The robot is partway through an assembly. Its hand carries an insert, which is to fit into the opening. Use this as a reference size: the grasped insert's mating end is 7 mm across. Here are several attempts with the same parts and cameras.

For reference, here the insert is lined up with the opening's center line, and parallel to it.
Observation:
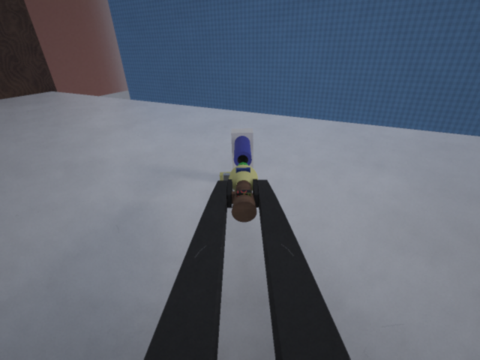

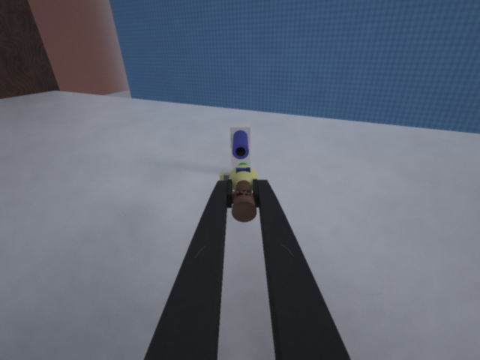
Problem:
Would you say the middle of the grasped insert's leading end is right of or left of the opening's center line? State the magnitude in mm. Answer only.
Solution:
Right, 1.4 mm

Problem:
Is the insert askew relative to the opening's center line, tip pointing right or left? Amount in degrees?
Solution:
0°

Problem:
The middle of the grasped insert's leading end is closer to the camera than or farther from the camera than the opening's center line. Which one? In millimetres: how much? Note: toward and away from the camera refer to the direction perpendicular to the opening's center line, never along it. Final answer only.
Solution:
Closer, 0.2 mm

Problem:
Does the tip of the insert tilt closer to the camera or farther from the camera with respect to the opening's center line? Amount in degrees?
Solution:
0°

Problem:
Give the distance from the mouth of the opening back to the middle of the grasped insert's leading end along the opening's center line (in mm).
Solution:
25.7 mm

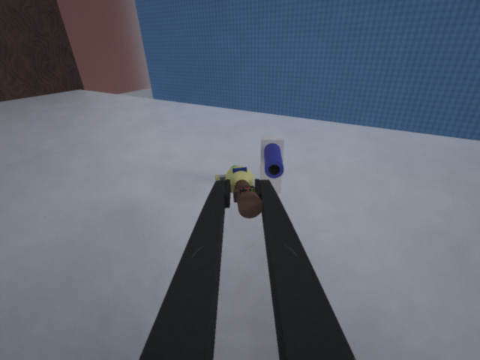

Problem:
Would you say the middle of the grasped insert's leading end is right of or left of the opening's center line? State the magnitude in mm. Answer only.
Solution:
Left, 24.3 mm

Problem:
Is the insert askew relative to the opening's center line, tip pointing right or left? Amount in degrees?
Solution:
Left, 14°

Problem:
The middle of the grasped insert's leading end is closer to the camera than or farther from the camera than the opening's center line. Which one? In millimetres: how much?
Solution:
Farther, 0.6 mm

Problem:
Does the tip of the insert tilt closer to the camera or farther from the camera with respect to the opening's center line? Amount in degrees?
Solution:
Farther, 6°

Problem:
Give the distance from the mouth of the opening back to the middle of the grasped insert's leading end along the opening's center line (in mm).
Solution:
1.8 mm

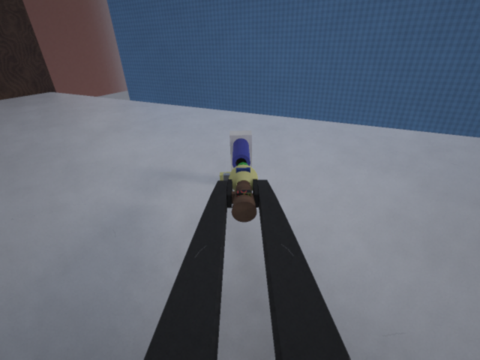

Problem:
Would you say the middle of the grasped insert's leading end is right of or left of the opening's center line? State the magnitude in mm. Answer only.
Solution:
Right, 1.1 mm

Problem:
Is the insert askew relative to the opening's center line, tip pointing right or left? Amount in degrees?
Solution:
0°

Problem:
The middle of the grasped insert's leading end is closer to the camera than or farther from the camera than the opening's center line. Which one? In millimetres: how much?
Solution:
Closer, 0.8 mm

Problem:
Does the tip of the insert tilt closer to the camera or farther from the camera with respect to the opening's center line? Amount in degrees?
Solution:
0°

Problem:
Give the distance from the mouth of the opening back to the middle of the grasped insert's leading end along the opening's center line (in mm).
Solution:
7.9 mm

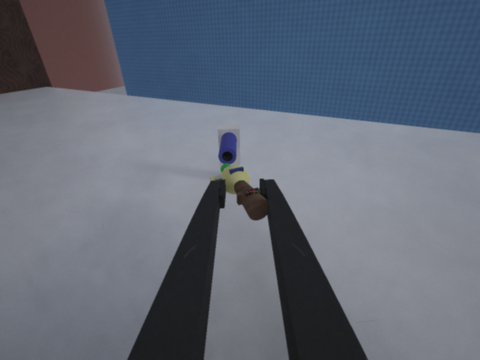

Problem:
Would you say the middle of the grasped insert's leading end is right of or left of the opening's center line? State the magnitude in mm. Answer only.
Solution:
Left, 0.2 mm

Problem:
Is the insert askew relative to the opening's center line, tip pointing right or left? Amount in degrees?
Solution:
Left, 22°

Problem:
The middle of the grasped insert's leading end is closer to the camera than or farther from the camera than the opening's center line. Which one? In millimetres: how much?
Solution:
Farther, 1.8 mm

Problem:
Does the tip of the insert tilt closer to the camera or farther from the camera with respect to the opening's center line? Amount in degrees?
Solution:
Farther, 3°

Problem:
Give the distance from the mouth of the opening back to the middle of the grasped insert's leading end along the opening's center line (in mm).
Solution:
13.6 mm
